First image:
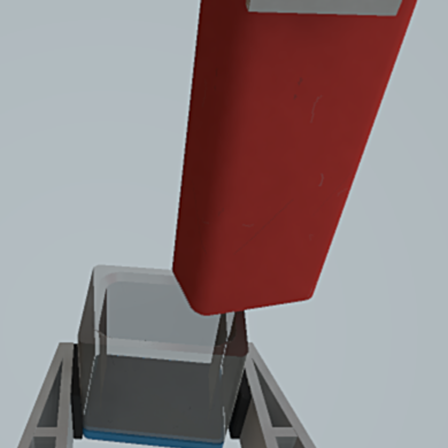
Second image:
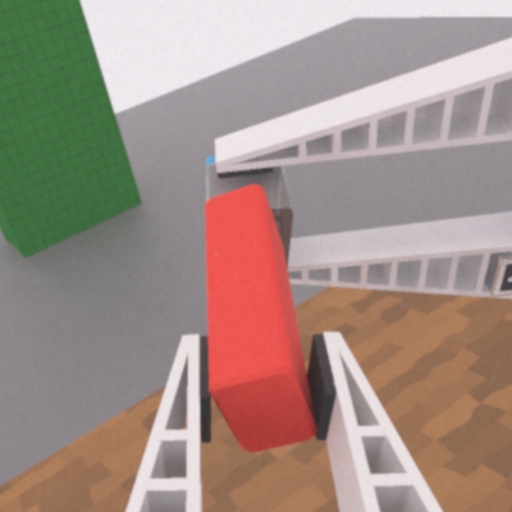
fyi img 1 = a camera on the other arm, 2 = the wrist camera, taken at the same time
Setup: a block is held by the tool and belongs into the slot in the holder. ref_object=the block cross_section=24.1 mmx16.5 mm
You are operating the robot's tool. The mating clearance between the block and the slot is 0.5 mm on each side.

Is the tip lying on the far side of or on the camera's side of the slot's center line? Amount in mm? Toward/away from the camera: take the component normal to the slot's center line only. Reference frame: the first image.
3.5 mm to the far side
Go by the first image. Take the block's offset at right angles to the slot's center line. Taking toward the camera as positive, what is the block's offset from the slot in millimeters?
-3.5 mm
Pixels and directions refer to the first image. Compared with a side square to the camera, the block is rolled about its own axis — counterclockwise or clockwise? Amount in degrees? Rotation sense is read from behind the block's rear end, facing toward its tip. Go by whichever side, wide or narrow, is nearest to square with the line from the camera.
31° counterclockwise
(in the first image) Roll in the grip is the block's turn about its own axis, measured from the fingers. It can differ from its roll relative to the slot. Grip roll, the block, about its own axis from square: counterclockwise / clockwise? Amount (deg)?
20° counterclockwise
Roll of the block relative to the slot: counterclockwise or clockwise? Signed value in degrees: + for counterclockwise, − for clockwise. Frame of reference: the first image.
20
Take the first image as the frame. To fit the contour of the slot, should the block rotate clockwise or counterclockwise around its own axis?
Clockwise
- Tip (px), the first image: (239, 284)
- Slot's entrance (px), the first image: (164, 306)
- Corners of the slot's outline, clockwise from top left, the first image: (107, 274), (225, 283), (229, 342), (96, 331)
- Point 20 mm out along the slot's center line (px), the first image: (172, 220)
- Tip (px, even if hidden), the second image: (244, 225)
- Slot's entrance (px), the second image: (248, 254)
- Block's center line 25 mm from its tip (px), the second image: (251, 282)
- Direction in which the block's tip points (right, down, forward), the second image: [-0.02, -0.69, 0.72]
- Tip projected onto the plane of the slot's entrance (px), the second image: (243, 214)
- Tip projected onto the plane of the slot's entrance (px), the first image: (235, 305)
